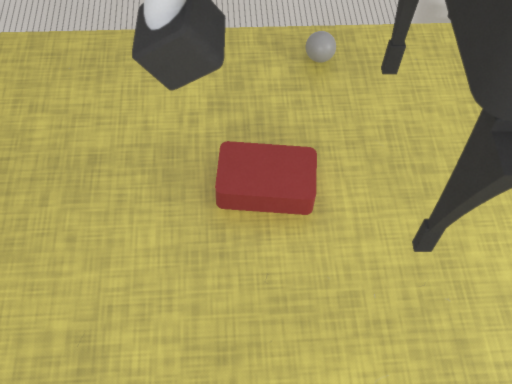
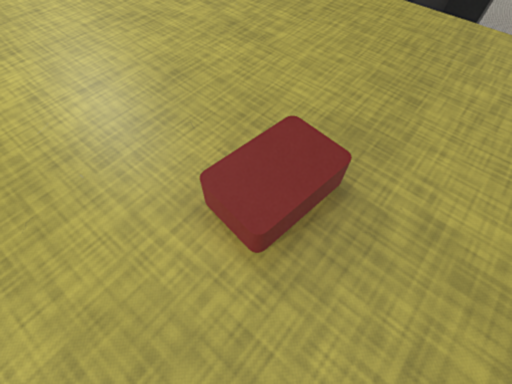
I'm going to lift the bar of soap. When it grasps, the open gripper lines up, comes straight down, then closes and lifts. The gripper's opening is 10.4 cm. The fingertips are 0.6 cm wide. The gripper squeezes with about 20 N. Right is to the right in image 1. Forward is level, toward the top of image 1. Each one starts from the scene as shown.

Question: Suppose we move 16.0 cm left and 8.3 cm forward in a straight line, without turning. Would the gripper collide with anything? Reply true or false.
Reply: false

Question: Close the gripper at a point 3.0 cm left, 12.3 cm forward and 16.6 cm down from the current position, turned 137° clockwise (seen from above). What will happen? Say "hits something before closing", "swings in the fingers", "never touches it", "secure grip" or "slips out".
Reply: never touches it

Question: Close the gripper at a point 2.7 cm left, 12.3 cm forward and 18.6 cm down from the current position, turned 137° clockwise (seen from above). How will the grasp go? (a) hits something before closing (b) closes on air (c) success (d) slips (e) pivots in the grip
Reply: d

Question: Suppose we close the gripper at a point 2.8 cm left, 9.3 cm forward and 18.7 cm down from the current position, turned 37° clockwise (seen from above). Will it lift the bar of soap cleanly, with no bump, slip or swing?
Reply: No.

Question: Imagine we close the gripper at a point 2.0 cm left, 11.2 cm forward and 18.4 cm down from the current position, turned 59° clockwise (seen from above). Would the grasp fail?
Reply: Yes.

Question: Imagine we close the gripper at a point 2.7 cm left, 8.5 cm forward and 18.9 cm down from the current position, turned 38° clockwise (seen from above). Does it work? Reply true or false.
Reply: false

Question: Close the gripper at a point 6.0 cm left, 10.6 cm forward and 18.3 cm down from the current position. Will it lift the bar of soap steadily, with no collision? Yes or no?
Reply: Yes

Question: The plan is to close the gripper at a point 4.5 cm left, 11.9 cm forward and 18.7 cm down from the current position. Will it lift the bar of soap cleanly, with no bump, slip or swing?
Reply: Yes

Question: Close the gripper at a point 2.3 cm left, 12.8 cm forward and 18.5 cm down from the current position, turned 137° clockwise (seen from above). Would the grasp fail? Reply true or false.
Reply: true

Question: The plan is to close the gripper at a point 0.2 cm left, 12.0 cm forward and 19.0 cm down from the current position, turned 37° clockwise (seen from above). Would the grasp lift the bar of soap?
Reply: No

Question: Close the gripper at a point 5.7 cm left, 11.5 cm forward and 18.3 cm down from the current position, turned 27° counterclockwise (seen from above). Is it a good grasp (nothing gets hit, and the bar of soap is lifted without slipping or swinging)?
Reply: Yes.

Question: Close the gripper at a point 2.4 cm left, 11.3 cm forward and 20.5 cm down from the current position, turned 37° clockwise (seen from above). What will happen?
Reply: A finger hits the table on the way in.
